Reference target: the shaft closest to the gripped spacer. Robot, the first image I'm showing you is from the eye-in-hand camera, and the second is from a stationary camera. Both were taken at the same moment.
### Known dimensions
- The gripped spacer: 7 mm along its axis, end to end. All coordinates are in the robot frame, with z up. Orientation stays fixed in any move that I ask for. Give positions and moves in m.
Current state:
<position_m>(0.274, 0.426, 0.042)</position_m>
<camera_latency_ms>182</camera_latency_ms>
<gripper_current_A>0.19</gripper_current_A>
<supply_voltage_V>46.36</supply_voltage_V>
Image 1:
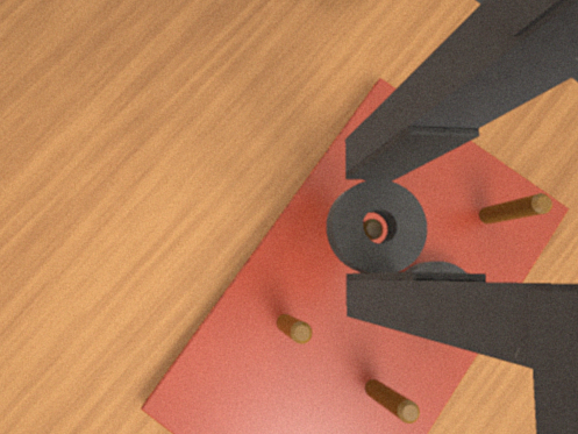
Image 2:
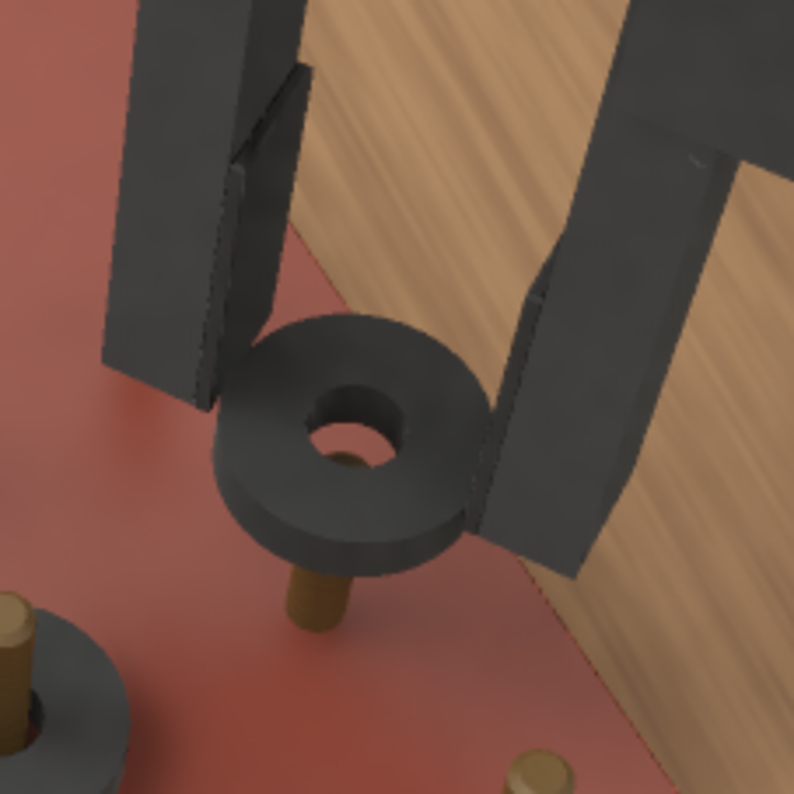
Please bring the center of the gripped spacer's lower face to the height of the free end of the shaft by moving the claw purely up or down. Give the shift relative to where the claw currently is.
(0.000, 0.000, 0.000)
